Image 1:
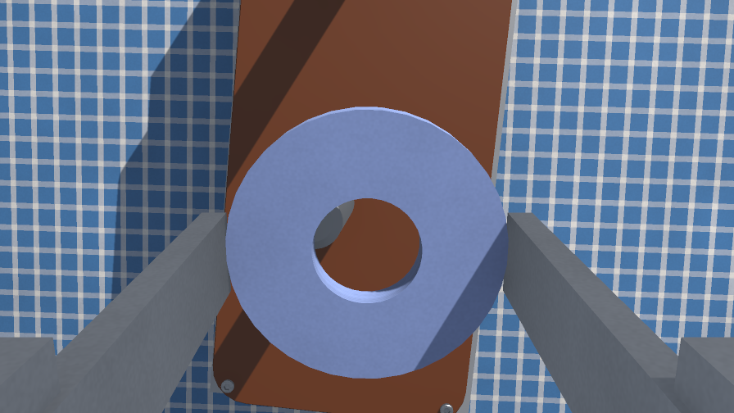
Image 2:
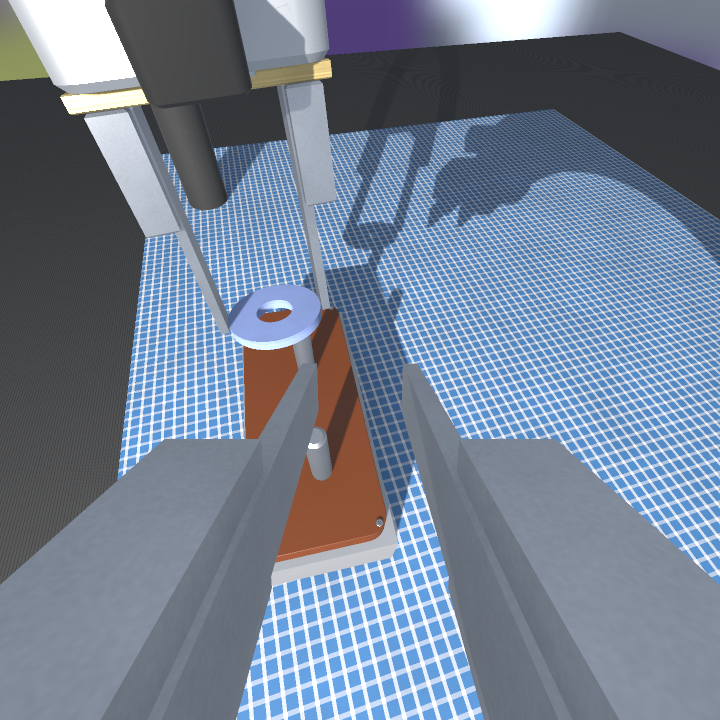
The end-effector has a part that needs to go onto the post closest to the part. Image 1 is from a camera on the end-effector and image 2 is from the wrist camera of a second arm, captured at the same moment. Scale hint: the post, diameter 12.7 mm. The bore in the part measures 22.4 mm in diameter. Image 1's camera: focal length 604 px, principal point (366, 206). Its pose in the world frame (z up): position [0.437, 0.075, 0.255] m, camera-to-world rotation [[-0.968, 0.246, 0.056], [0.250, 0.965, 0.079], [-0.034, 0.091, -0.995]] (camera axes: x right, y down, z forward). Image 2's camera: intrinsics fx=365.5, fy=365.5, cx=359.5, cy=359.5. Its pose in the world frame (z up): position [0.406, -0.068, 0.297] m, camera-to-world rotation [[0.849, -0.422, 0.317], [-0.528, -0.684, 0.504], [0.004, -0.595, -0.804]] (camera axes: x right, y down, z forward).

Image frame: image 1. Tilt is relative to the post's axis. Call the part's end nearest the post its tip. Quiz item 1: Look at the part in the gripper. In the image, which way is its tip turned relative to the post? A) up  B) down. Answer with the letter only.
A
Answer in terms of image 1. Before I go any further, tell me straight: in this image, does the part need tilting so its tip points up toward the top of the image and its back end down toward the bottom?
No
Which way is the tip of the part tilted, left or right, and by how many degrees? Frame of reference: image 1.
Left, 2 degrees
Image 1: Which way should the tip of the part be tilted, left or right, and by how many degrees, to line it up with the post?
Right, 2 degrees
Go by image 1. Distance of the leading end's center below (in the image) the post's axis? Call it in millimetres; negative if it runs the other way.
3.6
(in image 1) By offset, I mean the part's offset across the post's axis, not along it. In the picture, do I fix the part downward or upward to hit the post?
Fix it upward in the picture.
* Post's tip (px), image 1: (313, 222)
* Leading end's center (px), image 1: (367, 242)
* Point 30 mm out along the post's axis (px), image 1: (291, 242)
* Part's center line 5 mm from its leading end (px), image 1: (367, 249)
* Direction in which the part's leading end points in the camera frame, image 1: [0.00, -0.25, 0.97]
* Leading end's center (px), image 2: (277, 318)
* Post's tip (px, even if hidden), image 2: (298, 324)
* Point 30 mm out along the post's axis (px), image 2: (291, 289)
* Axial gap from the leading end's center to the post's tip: 5.4 mm
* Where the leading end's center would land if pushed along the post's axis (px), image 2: (278, 324)
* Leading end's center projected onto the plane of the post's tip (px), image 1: (367, 238)
